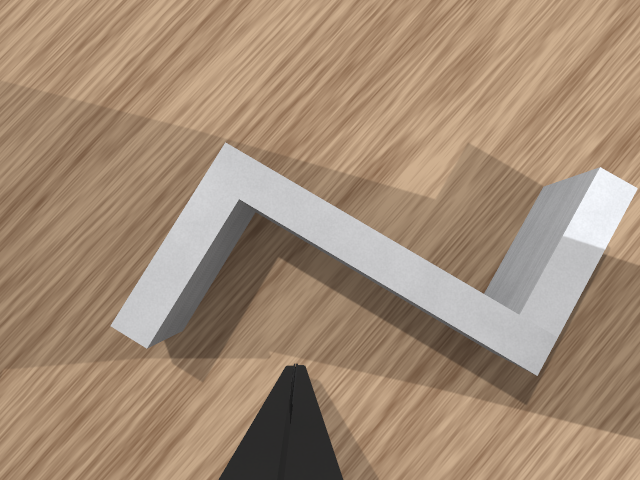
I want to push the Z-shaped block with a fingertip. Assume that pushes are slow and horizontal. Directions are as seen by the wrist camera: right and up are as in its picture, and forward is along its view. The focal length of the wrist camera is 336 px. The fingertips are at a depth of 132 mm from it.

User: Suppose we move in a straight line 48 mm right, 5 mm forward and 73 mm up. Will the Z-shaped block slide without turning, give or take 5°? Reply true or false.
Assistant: true

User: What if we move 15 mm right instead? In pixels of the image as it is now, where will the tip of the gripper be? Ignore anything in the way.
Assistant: [335, 372]

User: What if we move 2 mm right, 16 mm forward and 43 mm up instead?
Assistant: [302, 261]

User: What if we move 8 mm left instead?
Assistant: [274, 372]

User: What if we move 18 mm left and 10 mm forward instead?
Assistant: [254, 363]
